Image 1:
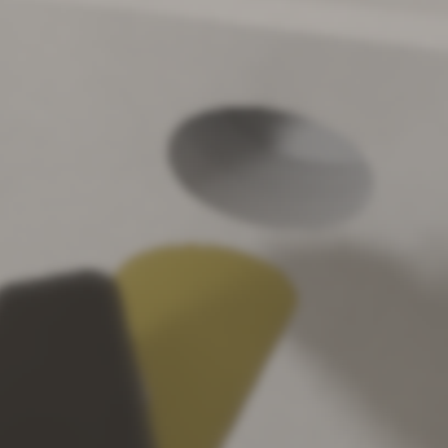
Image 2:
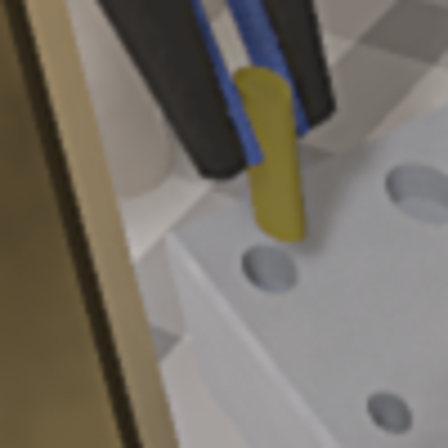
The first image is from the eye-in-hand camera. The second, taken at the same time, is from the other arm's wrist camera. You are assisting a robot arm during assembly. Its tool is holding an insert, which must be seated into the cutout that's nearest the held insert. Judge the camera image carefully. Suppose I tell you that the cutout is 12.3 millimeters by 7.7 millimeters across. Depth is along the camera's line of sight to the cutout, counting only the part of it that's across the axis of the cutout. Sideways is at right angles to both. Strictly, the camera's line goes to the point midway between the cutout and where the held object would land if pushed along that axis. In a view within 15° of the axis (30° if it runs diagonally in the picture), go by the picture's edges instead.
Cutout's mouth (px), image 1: (268, 168)
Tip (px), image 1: (203, 293)
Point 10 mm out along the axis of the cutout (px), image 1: (208, 262)
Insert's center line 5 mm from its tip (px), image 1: (170, 348)
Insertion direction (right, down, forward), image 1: [0.32, -0.32, 0.89]
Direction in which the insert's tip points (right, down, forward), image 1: [0.31, -0.36, 0.88]
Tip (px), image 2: (280, 223)
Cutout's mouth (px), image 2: (270, 268)
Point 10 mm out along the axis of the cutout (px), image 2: (260, 222)
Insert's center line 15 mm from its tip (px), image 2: (270, 146)
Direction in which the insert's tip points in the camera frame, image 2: [0.05, 0.76, 0.64]
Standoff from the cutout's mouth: 9 mm
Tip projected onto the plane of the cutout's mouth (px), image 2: (287, 264)
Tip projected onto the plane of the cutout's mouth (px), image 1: (256, 209)

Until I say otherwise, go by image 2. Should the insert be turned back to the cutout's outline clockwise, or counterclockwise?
clockwise

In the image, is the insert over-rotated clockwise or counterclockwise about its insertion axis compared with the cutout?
counterclockwise

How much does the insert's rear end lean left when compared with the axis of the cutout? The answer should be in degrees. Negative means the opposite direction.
-2.1

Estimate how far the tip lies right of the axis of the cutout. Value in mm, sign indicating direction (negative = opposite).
3

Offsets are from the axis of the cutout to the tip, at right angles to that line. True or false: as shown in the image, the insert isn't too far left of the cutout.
True

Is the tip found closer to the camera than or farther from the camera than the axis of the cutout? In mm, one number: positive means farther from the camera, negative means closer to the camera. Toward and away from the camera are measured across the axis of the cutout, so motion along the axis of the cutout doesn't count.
0

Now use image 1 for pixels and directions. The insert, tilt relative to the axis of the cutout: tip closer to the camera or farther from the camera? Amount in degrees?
1.9 degrees closer
